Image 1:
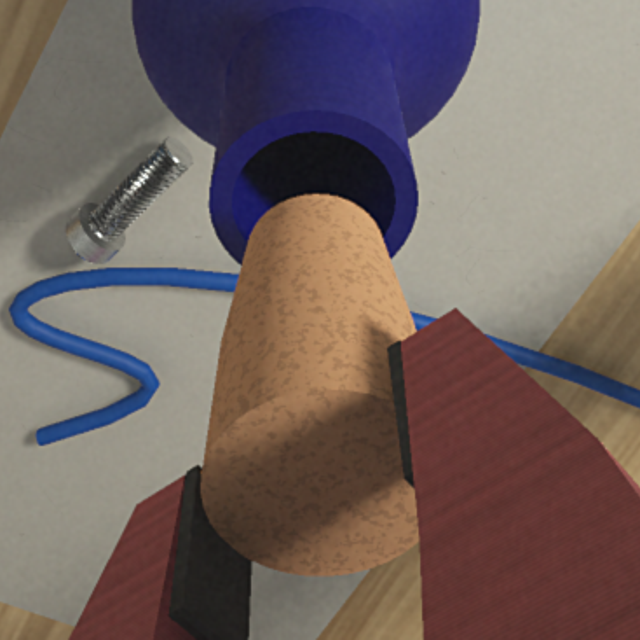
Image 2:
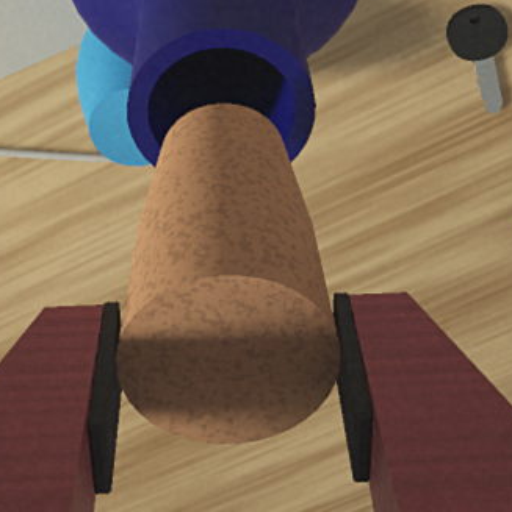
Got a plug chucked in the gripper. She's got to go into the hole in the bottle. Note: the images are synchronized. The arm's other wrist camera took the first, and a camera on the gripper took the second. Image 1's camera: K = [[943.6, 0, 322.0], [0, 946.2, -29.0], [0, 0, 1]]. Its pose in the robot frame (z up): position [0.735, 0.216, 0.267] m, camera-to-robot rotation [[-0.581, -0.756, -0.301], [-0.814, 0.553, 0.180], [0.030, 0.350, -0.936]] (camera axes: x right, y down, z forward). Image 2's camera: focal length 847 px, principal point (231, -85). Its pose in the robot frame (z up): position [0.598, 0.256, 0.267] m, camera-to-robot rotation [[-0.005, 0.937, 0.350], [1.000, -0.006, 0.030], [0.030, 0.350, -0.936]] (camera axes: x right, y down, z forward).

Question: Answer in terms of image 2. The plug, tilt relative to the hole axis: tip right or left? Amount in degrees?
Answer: 0°
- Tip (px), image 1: (315, 253)
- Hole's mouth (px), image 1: (313, 203)
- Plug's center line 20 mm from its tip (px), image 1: (320, 370)
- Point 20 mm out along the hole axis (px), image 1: (317, 301)
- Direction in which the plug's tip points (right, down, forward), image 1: [-0.03, -0.35, 0.94]
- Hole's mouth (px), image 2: (221, 112)
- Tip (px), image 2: (223, 156)
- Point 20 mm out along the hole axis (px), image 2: (224, 199)
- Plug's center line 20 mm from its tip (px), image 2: (225, 260)
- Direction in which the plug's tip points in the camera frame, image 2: [-0.03, -0.35, 0.94]
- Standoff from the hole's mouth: 10.9 mm
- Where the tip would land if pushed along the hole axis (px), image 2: (221, 112)
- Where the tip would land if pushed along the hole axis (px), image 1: (313, 203)

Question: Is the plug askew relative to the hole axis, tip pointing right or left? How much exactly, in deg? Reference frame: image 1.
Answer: 0°

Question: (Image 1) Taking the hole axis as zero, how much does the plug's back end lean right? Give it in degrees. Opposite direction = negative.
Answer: 0
